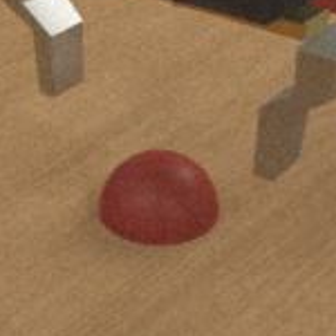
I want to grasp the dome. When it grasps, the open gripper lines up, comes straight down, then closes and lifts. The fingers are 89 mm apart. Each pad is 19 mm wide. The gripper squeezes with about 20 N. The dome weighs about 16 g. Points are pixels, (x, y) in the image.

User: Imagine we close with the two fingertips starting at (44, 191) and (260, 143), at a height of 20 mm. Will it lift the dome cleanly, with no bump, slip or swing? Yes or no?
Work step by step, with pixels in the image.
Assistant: Way in: clear.
The fingers overlap it by 4 mm from their tips.
They meet a corner or a slope.
That's too steep for friction to hold.
Answer: No
